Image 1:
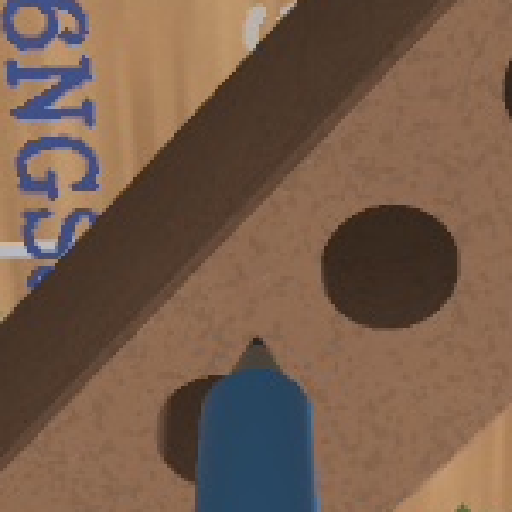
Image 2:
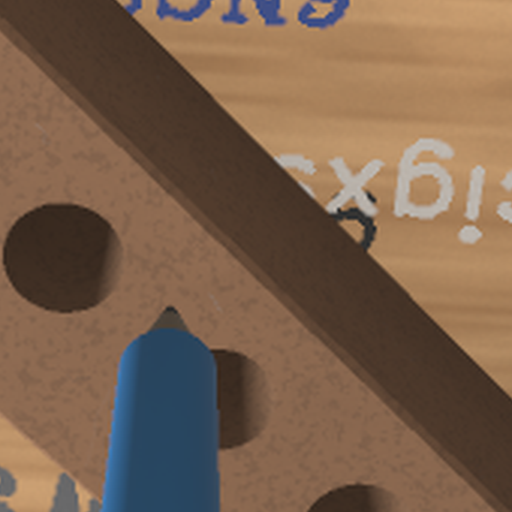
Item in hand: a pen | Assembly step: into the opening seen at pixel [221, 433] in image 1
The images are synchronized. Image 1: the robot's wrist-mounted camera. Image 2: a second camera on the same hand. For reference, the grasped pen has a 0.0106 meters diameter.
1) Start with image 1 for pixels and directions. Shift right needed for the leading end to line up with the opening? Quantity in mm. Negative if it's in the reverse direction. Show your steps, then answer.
Leading end at (257, 340), opening at (221, 433)
Gap along the axis ≈ 3.2 mm
Pushed straight in, it lands at (256, 326)
Its miss has a component of 36.1 px right
Scale that way ≈ 9.17 px/mm
Offset = 36.1 / 9.17 = 3.9 mm
So: -3.9

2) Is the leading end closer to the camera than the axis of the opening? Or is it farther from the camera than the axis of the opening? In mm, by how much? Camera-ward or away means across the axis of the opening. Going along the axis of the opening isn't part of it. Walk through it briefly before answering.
Image 1: leading end at (257, 340), opening at (221, 433)
Image 2: leading end at (170, 309), opening at (63, 258)
Let g be the gap along the axis, d the offset away from image 1's camera, and s the offset to the right in image 1
s ≈ 3.9 mm
In image 1 it looks -9.6 mm out along the axis: 0.54 g + 0.84 d - 0.02 s = -9.6
In image 2 it looks 13.9 mm across the axis (right is positive): -0.99 d + 0.16 s = 13.9
Solving: g = 3.2 mm, d = -13.4 mm
So: 13.4 mm closer
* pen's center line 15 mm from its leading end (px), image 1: (256, 417)
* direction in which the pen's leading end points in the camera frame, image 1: [0.02, -0.37, 0.93]
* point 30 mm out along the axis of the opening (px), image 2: (31, 392)
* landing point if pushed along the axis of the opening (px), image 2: (171, 296)
